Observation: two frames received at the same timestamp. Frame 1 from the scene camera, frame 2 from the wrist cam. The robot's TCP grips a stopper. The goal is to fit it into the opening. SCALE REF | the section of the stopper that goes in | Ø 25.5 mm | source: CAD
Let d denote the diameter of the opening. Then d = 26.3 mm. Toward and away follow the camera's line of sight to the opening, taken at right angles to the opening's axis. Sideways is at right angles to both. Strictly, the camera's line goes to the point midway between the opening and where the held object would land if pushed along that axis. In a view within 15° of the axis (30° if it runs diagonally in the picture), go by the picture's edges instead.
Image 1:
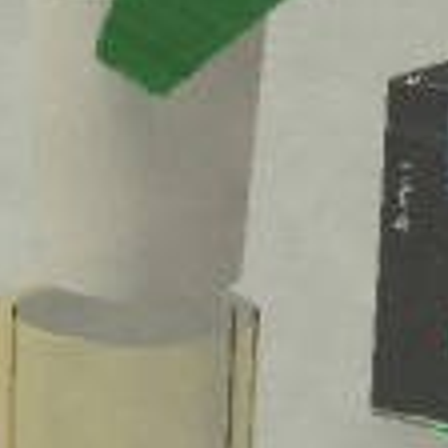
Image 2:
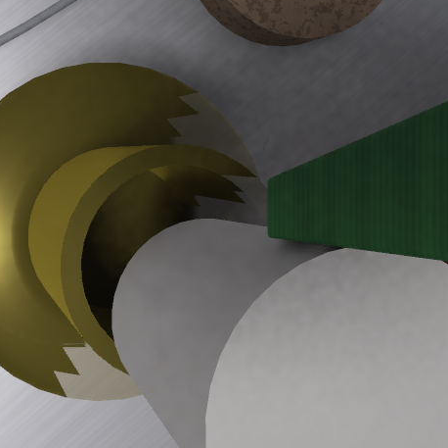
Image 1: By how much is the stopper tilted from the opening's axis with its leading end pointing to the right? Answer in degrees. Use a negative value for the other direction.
-1
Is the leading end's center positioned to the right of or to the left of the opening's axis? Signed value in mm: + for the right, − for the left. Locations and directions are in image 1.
+1
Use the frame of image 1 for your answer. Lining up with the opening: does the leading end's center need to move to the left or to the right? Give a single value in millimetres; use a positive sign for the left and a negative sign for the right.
+1
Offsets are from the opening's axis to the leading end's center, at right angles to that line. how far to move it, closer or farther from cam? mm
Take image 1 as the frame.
farther, 5 mm
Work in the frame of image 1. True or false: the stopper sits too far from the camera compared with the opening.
False
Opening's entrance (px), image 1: [123, 310]
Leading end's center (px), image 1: [136, 271]
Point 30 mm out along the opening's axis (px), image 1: [131, 61]
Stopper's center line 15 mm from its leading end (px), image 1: [142, 145]
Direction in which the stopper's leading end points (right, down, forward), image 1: [0.02, 0.94, 0.35]
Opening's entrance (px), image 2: [178, 264]
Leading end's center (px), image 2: [205, 314]
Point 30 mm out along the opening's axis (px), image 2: [278, 310]
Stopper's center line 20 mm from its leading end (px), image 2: [278, 360]
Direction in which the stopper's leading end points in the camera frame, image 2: [-0.17, -0.01, 0.99]
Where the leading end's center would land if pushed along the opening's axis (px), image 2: [189, 304]
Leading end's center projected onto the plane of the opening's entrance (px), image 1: [135, 323]
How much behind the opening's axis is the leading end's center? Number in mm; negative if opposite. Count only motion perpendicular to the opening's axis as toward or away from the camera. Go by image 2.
+4
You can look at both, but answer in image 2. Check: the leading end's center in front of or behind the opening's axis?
Behind
